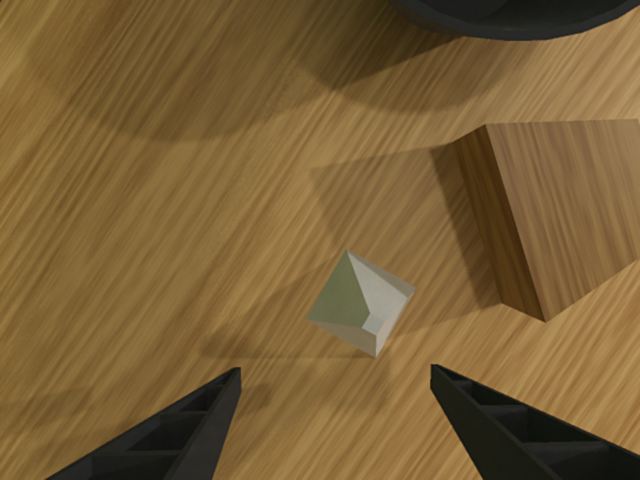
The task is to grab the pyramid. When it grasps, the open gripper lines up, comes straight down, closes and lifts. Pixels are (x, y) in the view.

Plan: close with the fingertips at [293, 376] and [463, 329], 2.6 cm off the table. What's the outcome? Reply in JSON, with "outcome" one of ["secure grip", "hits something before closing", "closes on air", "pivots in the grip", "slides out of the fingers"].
{"outcome": "slides out of the fingers"}
